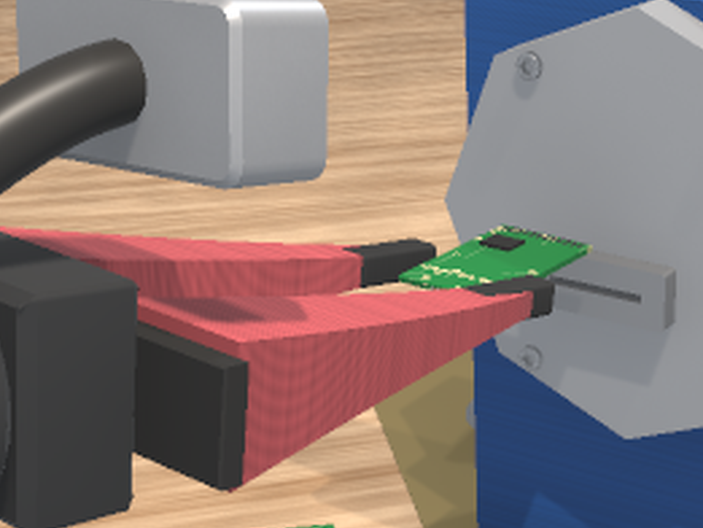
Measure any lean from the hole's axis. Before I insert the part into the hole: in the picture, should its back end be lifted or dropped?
Dropped
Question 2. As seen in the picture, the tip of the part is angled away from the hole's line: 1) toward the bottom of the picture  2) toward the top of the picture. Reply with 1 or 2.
1
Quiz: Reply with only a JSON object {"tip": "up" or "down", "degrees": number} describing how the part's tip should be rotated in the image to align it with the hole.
{"tip": "up", "degrees": 2}
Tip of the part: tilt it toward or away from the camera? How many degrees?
Toward, 2°
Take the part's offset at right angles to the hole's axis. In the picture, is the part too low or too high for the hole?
It's too high in the picture.
